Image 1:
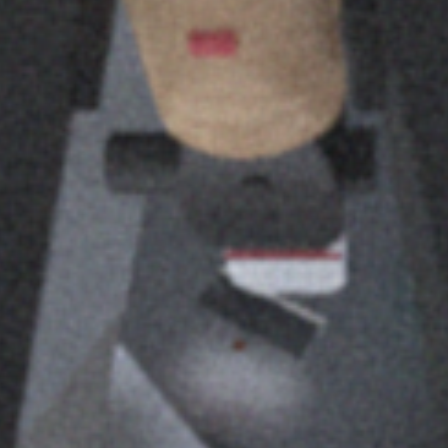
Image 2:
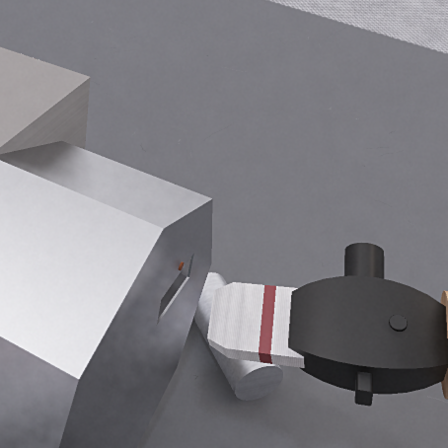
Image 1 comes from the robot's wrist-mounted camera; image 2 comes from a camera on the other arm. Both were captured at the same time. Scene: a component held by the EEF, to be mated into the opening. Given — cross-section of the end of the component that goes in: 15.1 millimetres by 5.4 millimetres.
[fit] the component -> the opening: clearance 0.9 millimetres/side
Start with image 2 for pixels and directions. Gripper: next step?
Tilt the component's rear end 19° down in the image, pivoting on its leading end. Turn it 23° clockwise, as seen from its rear end. Shift the component 3 mm up in the image and 1 mm away from the camera. Then guide it straight in.
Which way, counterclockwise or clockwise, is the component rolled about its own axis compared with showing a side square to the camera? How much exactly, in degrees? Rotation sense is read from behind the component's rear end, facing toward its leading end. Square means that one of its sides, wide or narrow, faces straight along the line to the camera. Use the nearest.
Clockwise, 23°
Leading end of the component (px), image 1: (293, 279)
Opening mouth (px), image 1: (261, 313)
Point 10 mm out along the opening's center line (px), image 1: (274, 276)
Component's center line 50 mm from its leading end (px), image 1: (243, 58)
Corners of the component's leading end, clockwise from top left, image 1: (255, 266), (333, 267), (331, 291), (253, 291)
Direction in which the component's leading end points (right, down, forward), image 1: [0.15, 0.70, 0.70]
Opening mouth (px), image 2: (175, 288)
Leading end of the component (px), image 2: (211, 317)
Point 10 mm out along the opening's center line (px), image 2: (217, 306)
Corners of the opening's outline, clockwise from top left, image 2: (193, 254), (188, 277), (157, 322), (161, 299)
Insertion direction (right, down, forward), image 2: [-0.84, -0.33, 0.42]
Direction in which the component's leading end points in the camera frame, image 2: [-0.92, -0.02, 0.38]
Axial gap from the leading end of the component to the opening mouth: 10 mm
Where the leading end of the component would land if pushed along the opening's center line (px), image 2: (170, 298)
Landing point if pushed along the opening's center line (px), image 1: (279, 315)
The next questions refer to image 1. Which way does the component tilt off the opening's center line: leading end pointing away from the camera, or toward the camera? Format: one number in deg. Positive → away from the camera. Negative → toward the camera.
11
